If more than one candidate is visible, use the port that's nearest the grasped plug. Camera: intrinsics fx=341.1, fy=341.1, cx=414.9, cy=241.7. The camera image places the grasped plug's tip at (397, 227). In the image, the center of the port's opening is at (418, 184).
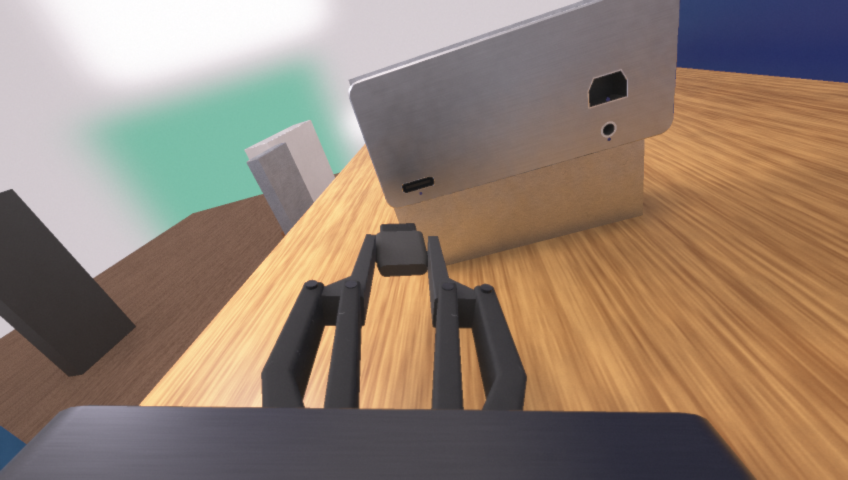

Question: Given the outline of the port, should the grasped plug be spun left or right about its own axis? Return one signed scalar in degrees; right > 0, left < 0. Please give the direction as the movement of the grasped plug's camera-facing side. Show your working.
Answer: Across its tip, its midline runs from (380, 227) to (415, 226)
Matched to the port, that would run from (381, 232) to (414, 222)
So it's rolled about 19° right
Final answer: -19
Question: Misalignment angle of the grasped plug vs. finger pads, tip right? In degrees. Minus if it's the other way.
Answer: -6
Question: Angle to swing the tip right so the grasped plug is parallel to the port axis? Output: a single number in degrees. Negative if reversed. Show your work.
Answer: Tip at (397, 227)
30 mm back along its center line: (402, 261)
If it were straight, that would be at (395, 253)
The difference has a component of 6.5 px right
At about 2.01 px/mm, that's 6.5 / 2.01 = 3.2 mm
Its tail end leans asin(3.2 / 30) = 6° that way, so its tip points left
Final answer: 6
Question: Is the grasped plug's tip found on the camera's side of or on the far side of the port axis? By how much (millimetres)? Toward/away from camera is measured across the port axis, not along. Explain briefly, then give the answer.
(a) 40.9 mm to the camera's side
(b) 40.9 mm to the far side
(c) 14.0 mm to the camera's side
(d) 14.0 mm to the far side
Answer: Tip at (397, 227), port at (418, 184)
Gap along the axis ≈ 33.9 mm
Pushed straight in, it lands at (399, 204)
Its miss has a component of 20.5 px away from the camera
Scale that way ≈ 1.46 px/mm
Offset = 20.5 / 1.46 = 14.0 mm
Final answer: d
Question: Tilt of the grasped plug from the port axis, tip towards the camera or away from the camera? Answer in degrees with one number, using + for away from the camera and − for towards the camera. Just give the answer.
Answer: -9
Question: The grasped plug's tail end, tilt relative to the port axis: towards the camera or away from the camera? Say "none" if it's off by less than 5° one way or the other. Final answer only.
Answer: away
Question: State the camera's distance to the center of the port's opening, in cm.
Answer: 22.1 cm
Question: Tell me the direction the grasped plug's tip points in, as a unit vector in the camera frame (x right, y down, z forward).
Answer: [-0.12, -0.61, 0.79]
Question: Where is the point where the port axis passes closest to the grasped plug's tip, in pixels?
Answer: (419, 204)
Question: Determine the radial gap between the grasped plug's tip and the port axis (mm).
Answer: 18.4 mm
